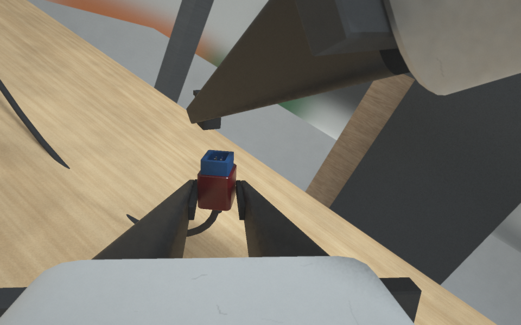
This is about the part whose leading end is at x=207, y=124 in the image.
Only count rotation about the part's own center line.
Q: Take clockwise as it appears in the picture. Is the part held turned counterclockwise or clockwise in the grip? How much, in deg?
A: 17 deg clockwise
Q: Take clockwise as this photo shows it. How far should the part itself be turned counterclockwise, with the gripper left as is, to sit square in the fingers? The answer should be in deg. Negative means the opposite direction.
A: 17
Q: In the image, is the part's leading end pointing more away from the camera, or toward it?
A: Away
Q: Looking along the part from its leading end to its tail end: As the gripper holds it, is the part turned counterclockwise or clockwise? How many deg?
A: 17 deg counterclockwise
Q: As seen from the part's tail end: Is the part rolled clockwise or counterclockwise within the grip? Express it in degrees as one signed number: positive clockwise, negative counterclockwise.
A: 17
